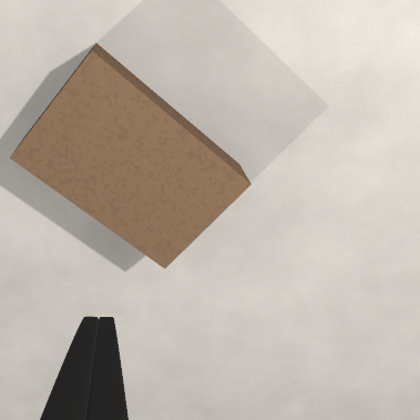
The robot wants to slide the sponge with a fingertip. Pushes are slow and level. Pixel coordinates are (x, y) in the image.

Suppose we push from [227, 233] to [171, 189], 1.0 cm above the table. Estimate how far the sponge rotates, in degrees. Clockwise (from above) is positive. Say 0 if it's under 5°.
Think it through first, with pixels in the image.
In the image, it goes mostly left.
The center of mass is at [132, 161].
The push's line passes through the center of mass.
Pushing left, through the center of mass, slides it with almost no turn.
Answer: 0
